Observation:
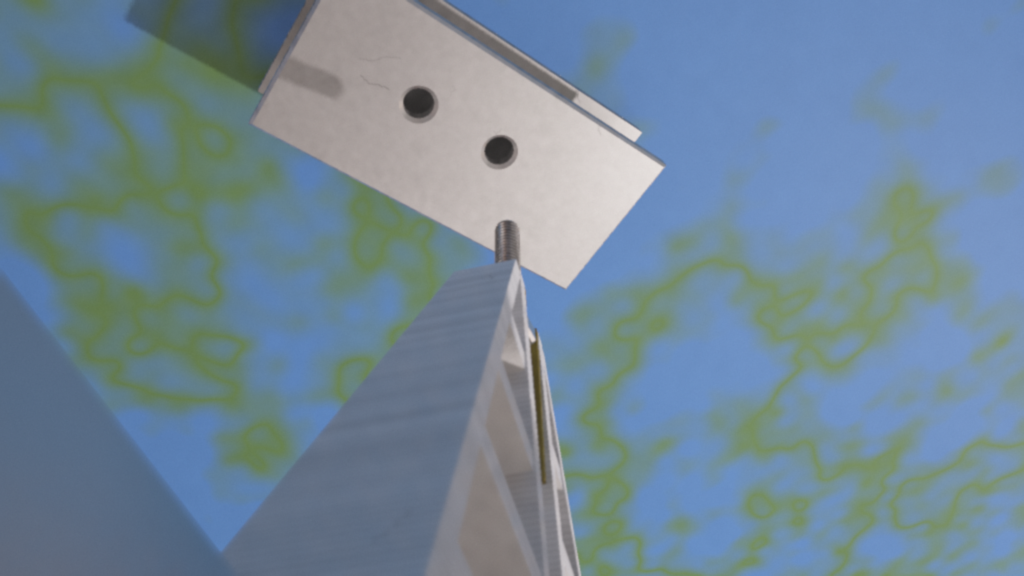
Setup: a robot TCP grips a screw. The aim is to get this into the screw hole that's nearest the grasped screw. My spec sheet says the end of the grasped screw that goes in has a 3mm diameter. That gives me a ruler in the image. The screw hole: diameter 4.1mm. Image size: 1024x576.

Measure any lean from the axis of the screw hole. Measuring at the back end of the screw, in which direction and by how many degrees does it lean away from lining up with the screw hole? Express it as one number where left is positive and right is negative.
+9°

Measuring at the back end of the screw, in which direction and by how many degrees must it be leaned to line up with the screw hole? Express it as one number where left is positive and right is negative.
-9°

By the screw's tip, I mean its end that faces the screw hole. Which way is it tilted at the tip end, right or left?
right

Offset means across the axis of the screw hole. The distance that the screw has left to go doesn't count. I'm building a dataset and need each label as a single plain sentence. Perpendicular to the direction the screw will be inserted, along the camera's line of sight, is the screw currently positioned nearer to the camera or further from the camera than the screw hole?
It is positioned further from the camera.

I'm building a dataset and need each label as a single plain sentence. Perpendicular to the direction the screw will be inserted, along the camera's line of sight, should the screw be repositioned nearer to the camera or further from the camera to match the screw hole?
It should be repositioned nearer to the camera.

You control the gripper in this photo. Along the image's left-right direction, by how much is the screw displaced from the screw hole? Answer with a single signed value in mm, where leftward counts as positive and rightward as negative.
+2.2 mm

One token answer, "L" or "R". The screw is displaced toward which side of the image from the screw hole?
L
